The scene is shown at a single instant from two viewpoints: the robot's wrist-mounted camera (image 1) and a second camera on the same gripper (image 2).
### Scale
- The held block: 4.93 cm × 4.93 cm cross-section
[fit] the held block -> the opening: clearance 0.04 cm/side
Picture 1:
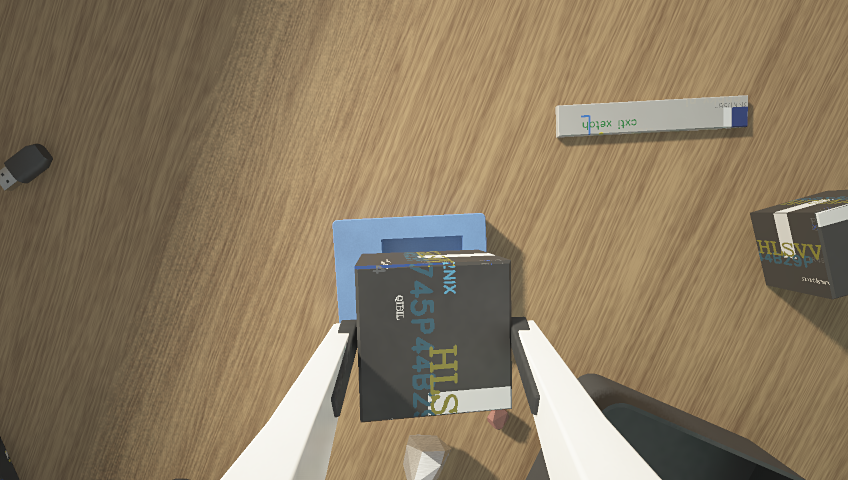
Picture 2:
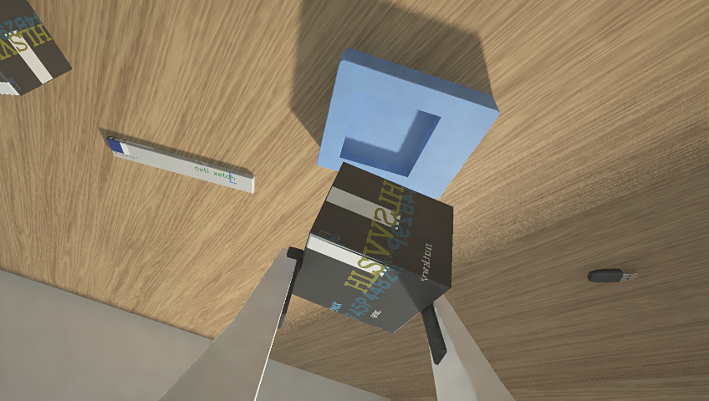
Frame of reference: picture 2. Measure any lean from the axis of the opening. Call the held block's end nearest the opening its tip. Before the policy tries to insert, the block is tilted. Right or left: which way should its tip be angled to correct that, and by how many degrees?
Left, 8 degrees
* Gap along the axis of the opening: 66.8 mm
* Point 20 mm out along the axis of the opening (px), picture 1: (423, 284)
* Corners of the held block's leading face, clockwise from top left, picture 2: (345, 162), (450, 205), (404, 259), (322, 226)
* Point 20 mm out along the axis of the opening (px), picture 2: (384, 158)
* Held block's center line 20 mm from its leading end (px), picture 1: (428, 322)
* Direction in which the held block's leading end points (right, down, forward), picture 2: [0.26, -0.68, 0.69]
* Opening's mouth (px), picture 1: (423, 277)
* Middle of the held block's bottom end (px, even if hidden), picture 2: (378, 217)
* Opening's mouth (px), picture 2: (386, 138)
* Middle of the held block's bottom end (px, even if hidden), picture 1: (422, 308)
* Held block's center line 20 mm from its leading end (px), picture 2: (369, 251)
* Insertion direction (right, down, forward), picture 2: [0.12, -0.72, 0.68]
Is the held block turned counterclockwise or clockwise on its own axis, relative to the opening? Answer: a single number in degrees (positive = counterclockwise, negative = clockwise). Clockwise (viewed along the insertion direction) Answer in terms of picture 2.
-1
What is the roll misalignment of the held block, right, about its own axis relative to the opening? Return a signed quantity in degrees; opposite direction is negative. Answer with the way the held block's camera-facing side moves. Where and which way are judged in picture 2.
+1
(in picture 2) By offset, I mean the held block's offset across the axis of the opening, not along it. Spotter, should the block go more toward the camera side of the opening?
No
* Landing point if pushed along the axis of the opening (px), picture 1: (425, 279)
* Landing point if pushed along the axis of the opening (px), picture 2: (385, 137)
